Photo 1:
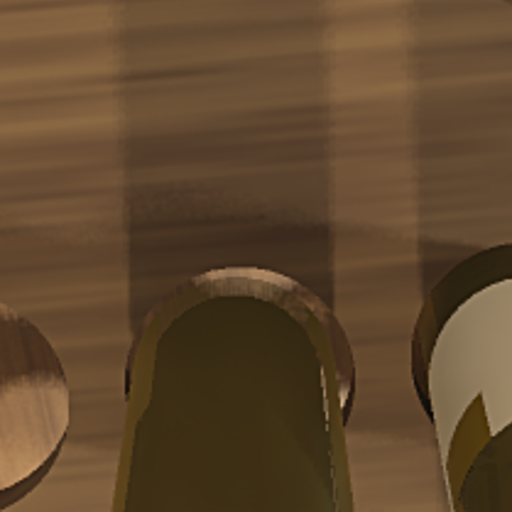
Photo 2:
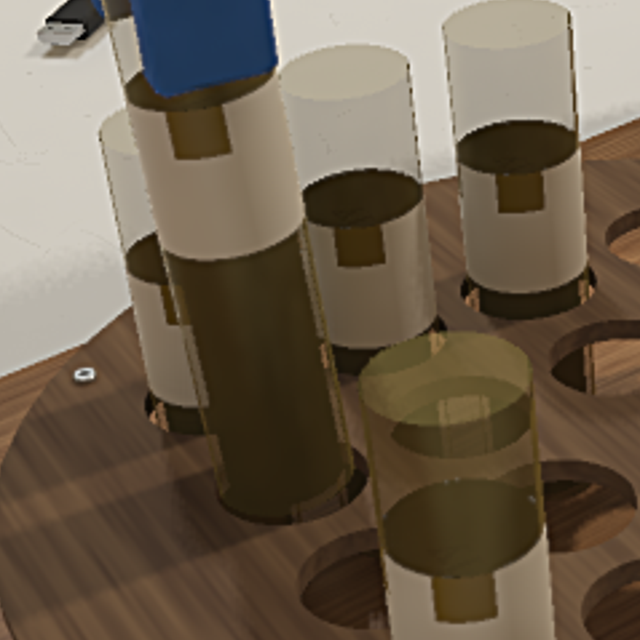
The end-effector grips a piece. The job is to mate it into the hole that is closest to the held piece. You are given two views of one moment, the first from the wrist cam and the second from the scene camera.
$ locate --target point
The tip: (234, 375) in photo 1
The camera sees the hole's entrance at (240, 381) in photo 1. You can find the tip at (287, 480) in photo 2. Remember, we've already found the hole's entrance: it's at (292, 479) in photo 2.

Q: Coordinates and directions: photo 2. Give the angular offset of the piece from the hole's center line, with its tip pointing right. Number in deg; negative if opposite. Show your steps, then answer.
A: Tip at (287, 480)
50 mm back along its center line: (239, 258)
If it were straight, that would be at (251, 258)
The difference has a component of 11.7 px left
At about 5.47 px/mm, that's 11.7 / 5.47 = 2.1 mm
Its tail end leans asin(2.1 / 50) = 2° that way, so its tip points right
So: 2

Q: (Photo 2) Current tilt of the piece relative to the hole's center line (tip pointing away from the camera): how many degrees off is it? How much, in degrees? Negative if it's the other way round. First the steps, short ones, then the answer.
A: If it were straight, the piece would be seen about 56° from end-on
It's seen about 57° from end-on
Its tail end leans 57 - 56 = 1° away from the camera, so its tip points towards the camera
So: -1
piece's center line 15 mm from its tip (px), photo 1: (233, 437)
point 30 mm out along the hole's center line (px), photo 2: (271, 350)
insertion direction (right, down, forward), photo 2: [0.08, 0.83, 0.55]
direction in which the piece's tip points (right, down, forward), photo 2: [0.13, 0.83, 0.54]
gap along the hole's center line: 0.7 mm
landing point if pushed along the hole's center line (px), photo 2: (288, 483)
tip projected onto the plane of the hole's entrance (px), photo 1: (234, 372)

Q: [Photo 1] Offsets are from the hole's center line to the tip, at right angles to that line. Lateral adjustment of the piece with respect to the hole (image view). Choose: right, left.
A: Right

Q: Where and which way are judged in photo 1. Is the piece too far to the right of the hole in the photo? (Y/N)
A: N

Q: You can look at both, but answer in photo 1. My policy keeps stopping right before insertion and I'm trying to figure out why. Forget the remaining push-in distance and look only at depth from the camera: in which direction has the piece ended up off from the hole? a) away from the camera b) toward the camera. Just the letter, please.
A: b

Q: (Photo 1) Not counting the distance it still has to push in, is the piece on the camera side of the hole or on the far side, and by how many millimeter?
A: On the camera side, 1.1 mm.
